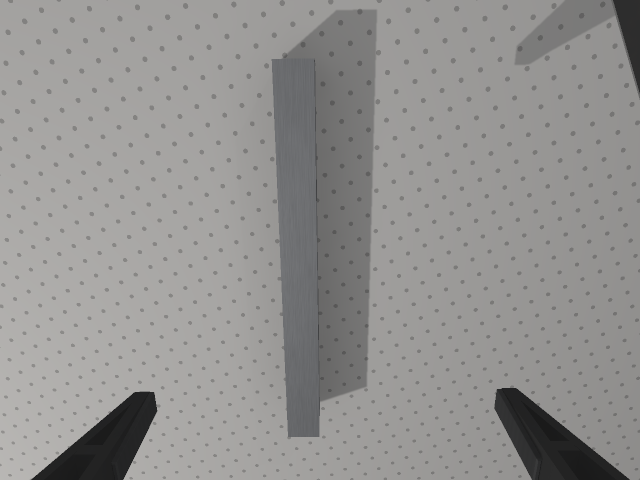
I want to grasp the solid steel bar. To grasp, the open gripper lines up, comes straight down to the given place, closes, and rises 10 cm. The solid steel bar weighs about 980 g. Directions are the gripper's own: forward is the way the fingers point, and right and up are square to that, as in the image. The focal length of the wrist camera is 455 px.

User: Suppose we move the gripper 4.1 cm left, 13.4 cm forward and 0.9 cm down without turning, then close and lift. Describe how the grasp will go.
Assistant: It's held firmly, and lifts cleanly.

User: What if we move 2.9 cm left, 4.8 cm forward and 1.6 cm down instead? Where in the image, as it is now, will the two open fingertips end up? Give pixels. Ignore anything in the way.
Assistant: (130, 356) and (375, 353)

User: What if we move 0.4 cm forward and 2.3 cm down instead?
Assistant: (170, 451) and (481, 449)

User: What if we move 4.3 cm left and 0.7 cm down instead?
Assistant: (15, 422) and (346, 419)

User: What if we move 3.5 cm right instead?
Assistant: (276, 400) and (616, 396)

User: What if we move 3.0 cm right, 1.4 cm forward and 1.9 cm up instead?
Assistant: (260, 318) and (582, 315)
